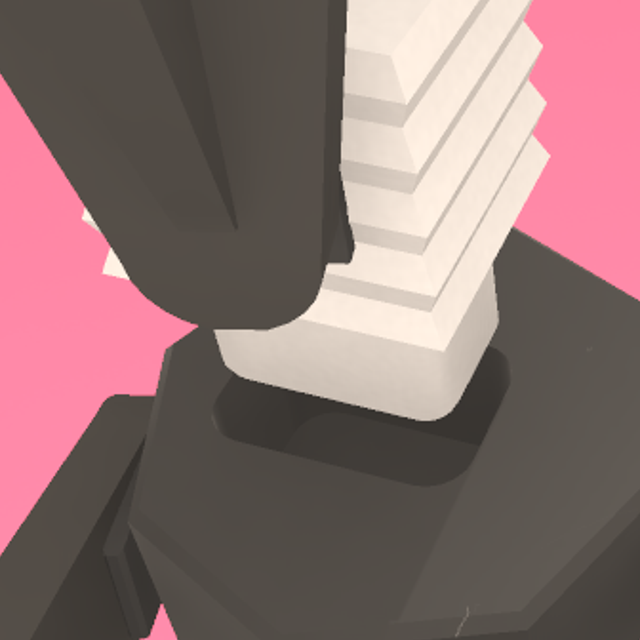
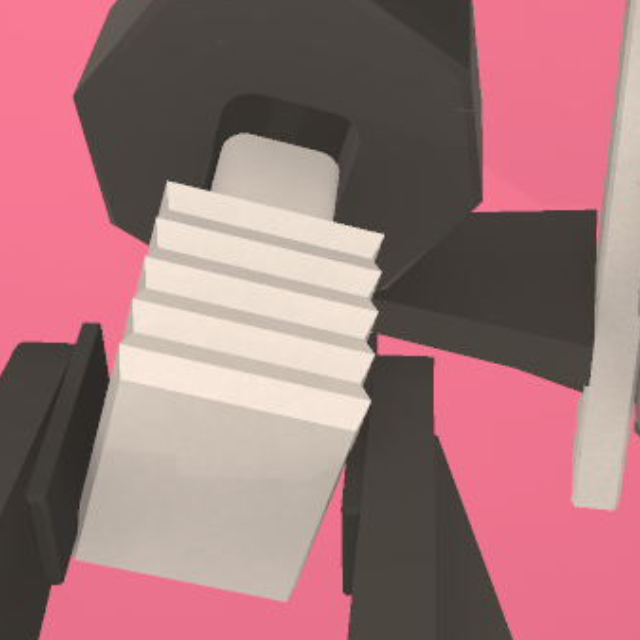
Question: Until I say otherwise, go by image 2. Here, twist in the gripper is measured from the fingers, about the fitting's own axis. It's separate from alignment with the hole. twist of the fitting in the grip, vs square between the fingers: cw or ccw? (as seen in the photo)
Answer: cw

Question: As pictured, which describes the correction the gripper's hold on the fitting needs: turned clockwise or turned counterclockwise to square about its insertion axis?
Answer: It needs to be turned counterclockwise.

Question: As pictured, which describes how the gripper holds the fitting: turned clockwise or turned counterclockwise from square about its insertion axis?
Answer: It's held turned clockwise from square.

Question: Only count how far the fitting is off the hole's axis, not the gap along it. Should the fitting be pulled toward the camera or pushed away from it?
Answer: pushed

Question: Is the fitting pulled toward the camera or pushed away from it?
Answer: pulled

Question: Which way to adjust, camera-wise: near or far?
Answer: Far.
